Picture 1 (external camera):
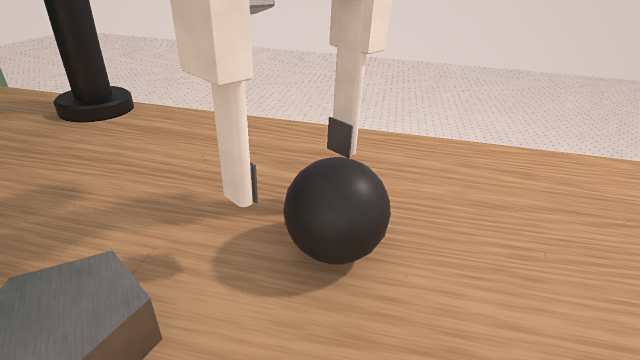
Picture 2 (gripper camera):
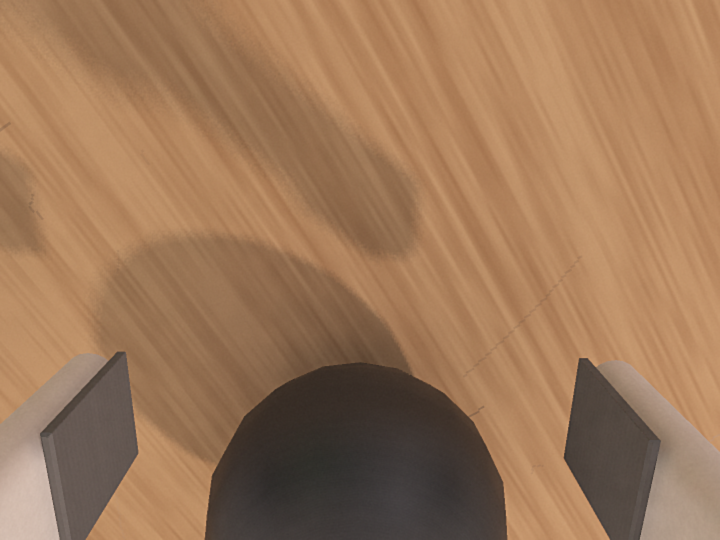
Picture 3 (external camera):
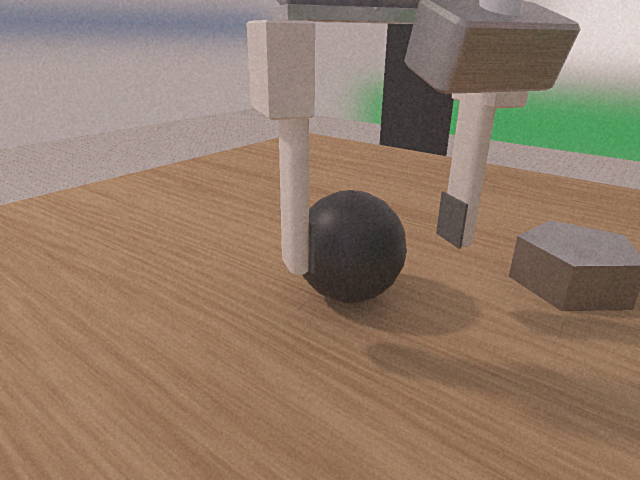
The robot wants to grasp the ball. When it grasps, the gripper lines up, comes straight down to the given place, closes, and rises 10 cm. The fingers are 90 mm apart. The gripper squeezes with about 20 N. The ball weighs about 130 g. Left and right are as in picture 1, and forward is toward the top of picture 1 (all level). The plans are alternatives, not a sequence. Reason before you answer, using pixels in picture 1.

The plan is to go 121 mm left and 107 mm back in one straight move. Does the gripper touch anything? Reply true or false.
Path of the gripper's tip: [297, 172] to [29, 276]
Height above the table: 51 mm to 51 mm
After 28 mm, a finger hits the ball at [322, 168].
Answer: true

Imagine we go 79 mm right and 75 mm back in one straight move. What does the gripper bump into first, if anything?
Path of the gripper's tip: [297, 172] to [430, 243]
Height above the table: 51 mm to 51 mm
Nothing is in the way.
Answer: Nothing

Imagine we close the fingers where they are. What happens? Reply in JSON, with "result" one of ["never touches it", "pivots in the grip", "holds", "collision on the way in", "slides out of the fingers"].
Open fingertips: [247, 195] and [337, 153]
Their height above the table: 51 mm
Way in: clear.
The fingers overlap it by 11 mm from their tips.
They meet a corner or a slope.
That's too steep for friction to hold.
Answer: {"result": "slides out of the fingers"}

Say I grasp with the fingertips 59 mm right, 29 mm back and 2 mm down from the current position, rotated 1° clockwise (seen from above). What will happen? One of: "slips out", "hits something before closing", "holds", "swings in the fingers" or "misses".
Open fingertips: [336, 227] and [417, 176]
Their height above the table: 49 mm
Way in: a finger hits the ball at [323, 205].
Answer: hits something before closing

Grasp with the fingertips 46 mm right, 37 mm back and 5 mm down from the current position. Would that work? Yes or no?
Open fingertips: [316, 240] and [401, 184]
Their height above the table: 46 mm
Way in: clear.
The fingers overlap it by 27 mm from their tips.
Width at the pads: 68 mm
Once gripped, the pads press on it about 15° from head-on.
Weight: about 130 g
Center of mass: [336, 209], 20 mm horizontally from the middle of where it's gripped
The pads can hold that.
Answer: Yes
